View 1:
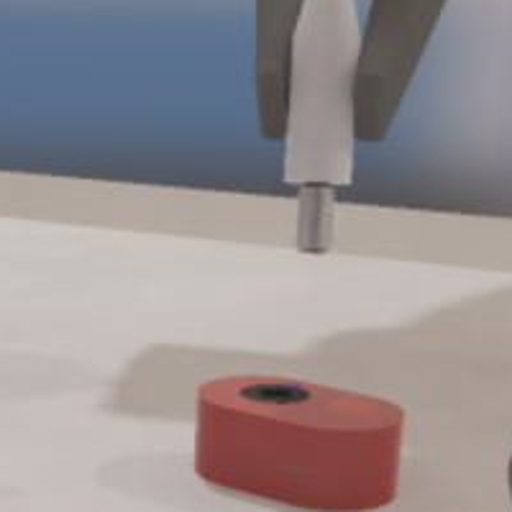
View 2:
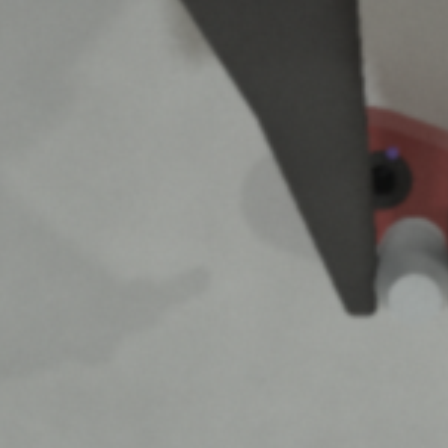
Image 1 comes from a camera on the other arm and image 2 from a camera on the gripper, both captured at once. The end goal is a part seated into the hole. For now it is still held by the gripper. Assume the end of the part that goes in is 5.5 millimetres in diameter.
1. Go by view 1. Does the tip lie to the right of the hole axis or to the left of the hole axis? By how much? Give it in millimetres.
Right, 4.6 mm
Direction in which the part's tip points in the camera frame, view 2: [-0.01, -0.26, 0.96]
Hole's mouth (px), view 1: [275, 393]
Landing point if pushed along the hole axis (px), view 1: [302, 398]

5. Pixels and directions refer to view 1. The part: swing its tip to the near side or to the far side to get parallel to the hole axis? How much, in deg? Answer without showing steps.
Far side, 11 degrees

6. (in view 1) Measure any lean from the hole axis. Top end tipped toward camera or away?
away
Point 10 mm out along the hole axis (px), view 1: [278, 334]
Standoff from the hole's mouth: 23.8 mm
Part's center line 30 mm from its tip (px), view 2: [414, 281]
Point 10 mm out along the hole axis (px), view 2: [381, 199]
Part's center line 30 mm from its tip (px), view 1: [325, 55]

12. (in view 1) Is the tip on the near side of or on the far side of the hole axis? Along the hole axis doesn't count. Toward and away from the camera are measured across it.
Near side

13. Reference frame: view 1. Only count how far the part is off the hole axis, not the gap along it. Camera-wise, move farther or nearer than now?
Farther
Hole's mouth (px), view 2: [381, 180]
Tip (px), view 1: [312, 253]
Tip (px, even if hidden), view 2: [413, 235]
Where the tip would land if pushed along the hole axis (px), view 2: [407, 186]

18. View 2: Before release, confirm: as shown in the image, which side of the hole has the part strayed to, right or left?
Right

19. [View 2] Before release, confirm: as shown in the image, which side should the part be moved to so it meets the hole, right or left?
Left
